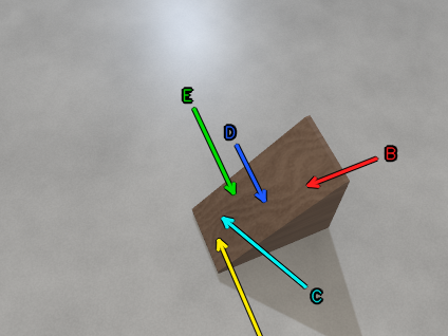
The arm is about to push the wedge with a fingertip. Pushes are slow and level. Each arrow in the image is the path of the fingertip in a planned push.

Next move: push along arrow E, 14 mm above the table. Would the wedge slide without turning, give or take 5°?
No.
